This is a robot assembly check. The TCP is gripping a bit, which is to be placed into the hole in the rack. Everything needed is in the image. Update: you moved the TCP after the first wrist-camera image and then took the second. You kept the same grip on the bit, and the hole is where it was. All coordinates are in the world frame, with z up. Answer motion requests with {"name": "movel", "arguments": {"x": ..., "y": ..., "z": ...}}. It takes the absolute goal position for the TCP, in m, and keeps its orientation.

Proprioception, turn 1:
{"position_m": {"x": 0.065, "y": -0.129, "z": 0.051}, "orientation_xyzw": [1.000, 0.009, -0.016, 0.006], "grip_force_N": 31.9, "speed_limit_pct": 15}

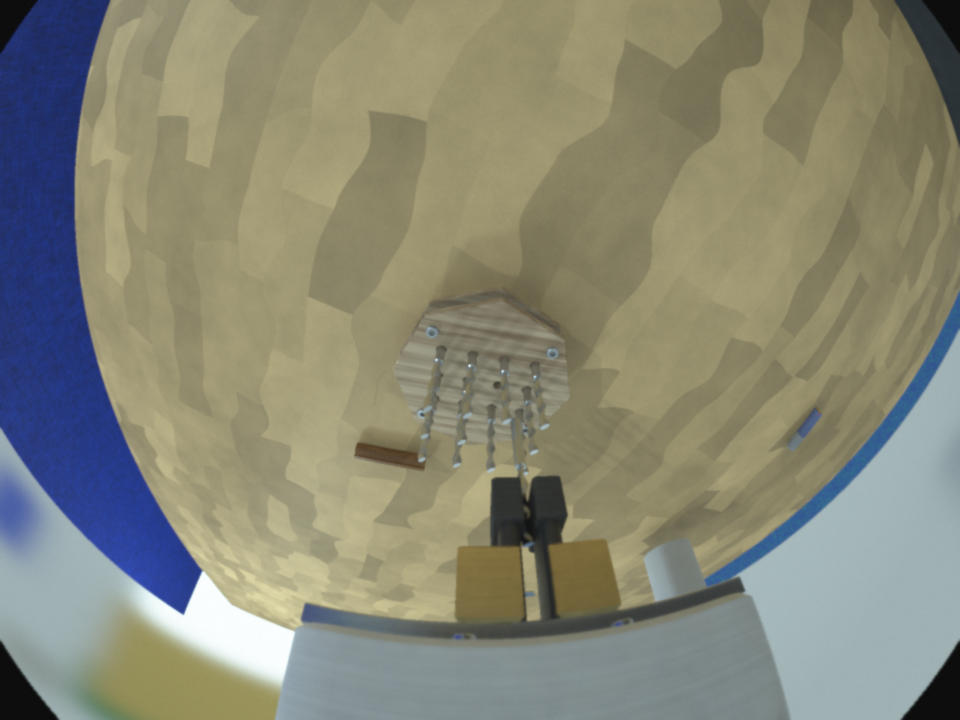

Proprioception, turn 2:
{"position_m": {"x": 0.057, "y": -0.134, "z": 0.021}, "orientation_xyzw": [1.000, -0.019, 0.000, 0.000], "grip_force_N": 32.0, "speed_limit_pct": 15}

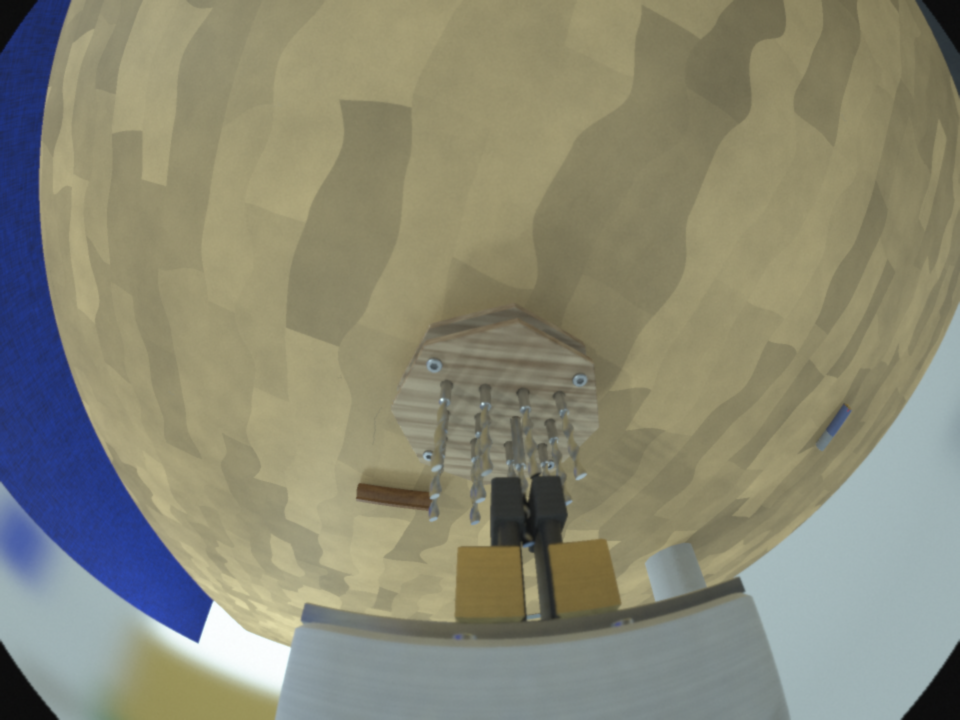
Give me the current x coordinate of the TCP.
0.057 m
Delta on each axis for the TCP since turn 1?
{"x": -0.008, "y": -0.005, "z": -0.030}
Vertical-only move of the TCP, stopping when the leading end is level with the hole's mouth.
{"name": "movel", "arguments": {"x": 0.057, "y": -0.134, "z": 0.016}}
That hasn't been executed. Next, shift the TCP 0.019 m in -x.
{"name": "movel", "arguments": {"x": 0.038, "y": -0.134, "z": 0.021}}
